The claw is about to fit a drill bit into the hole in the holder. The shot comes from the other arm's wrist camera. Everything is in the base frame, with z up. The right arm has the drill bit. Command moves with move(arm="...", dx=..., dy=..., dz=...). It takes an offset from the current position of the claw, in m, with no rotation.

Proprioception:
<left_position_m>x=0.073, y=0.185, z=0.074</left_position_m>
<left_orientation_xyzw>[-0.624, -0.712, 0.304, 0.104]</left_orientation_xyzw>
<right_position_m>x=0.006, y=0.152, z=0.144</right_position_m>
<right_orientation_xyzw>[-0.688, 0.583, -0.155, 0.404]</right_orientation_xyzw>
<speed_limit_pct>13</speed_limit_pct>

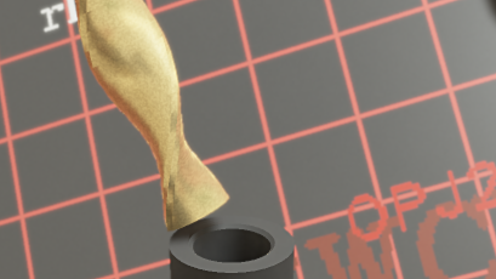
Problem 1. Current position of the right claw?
x=0.006, y=0.152, z=0.144
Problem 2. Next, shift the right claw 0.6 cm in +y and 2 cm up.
move(arm="right", dx=0.000, dy=0.006, dz=0.020)
